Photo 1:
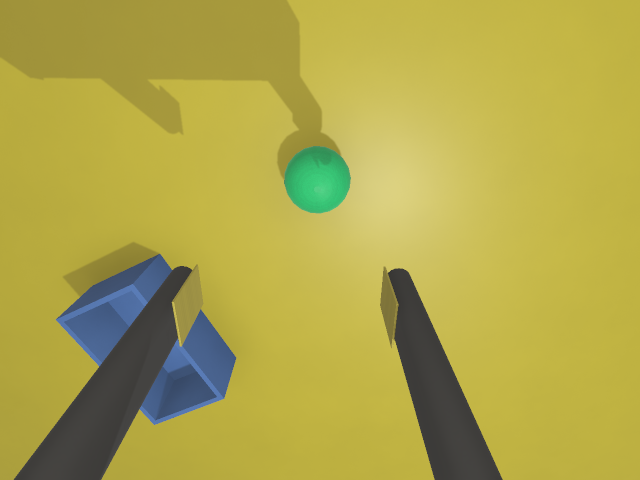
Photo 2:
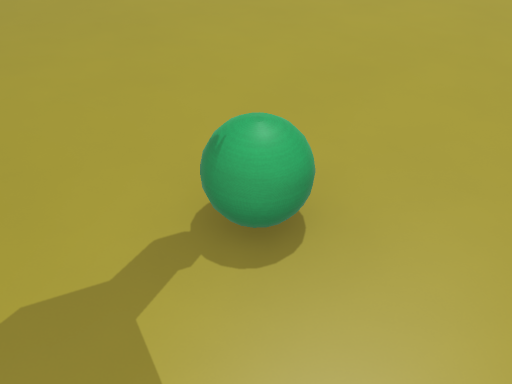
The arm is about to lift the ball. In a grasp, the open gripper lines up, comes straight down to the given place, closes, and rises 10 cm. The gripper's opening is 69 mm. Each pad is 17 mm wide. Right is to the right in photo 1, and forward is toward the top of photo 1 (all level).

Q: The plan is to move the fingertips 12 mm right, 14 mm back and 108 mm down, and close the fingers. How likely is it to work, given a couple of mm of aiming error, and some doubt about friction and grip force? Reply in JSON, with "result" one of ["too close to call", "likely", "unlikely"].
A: {"result": "unlikely"}

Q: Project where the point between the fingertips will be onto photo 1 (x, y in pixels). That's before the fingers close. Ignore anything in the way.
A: [321, 219]

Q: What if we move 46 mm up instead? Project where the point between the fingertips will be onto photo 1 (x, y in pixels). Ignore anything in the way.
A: [279, 375]

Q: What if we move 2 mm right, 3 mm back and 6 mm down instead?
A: [298, 283]

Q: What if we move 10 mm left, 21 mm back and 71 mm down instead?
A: [284, 253]

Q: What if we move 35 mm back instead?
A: [294, 356]

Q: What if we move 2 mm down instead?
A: [290, 282]

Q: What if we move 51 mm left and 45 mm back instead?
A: [177, 376]

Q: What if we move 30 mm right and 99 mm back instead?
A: [359, 459]

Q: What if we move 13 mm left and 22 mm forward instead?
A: [253, 231]
